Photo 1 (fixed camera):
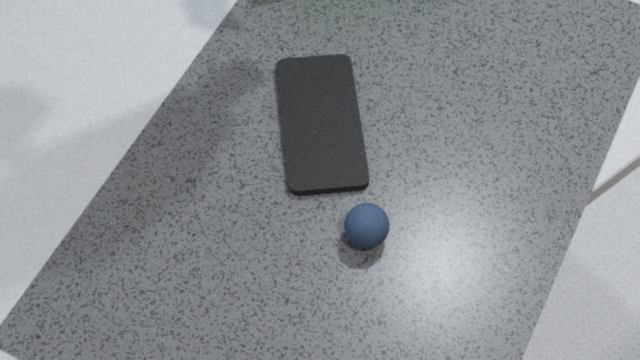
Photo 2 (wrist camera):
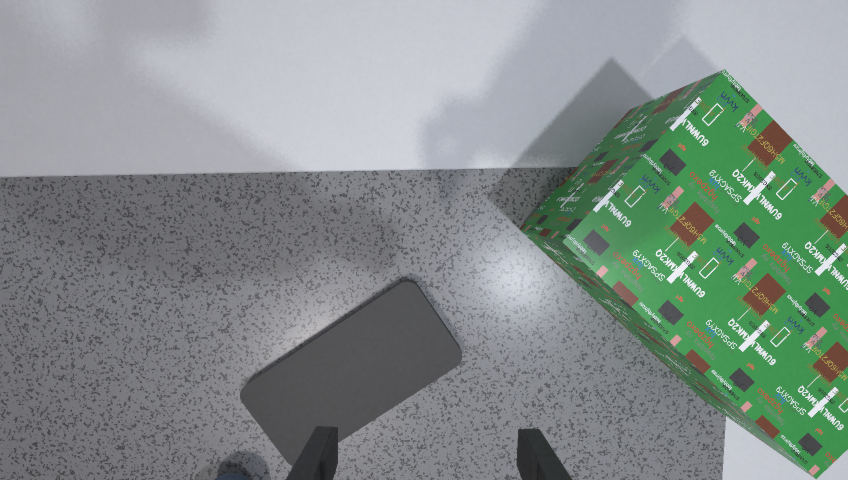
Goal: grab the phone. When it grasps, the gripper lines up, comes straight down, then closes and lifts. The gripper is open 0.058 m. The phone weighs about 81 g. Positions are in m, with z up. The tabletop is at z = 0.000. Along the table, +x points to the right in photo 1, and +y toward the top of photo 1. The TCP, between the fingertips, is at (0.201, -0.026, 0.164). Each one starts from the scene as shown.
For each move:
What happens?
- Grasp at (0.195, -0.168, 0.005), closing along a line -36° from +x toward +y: It slips out as the fingers close.
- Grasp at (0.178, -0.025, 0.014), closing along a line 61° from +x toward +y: The fingers miss it, and close on air.
